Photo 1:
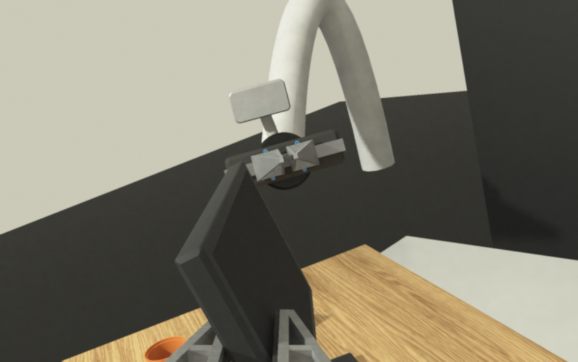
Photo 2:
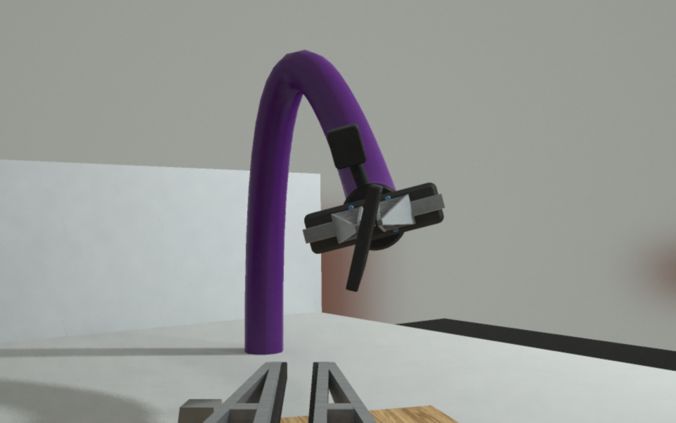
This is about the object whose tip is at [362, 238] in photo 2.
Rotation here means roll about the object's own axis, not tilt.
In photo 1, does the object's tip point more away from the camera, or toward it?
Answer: Away

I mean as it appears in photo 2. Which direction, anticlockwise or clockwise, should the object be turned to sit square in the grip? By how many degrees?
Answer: Anticlockwise, 27°

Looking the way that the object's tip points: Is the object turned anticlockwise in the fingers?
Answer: Yes

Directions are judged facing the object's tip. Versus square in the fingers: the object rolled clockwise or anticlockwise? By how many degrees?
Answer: Clockwise, 27°

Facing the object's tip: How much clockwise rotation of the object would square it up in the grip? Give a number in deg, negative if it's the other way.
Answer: -27
